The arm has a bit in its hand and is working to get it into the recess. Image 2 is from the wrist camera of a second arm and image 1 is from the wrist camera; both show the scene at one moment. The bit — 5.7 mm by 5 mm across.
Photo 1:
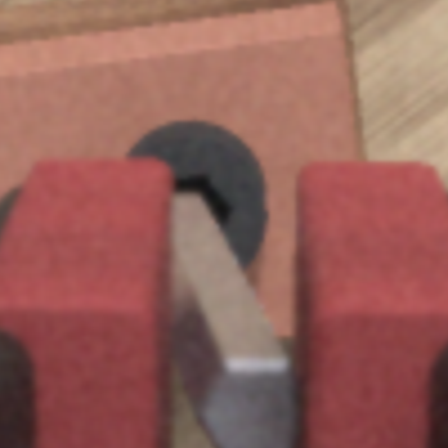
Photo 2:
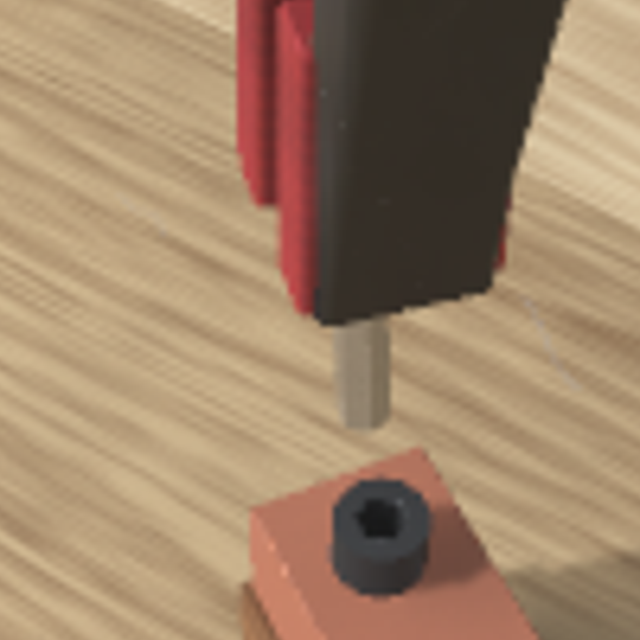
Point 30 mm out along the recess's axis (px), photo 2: (392, 350)
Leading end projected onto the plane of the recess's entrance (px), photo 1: (182, 174)
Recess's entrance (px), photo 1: (188, 215)
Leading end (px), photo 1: (176, 232)
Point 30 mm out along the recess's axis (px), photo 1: (179, 311)
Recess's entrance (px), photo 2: (381, 518)
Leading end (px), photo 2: (363, 415)
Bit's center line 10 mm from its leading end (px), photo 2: (361, 349)
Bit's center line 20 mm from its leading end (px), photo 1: (203, 295)
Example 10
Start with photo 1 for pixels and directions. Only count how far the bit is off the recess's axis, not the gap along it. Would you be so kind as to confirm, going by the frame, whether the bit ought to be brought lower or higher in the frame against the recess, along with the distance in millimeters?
Lower, 2.9 mm
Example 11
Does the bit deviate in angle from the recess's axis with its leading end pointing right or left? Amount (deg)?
5.8 deg left
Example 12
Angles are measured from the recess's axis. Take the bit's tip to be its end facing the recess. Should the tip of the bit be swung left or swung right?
It should be swung right.
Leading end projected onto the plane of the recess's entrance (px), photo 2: (358, 527)
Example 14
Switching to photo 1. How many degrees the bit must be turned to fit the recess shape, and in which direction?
8.0° counterclockwise
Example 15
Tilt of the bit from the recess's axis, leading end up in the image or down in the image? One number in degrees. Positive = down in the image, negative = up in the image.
1.4
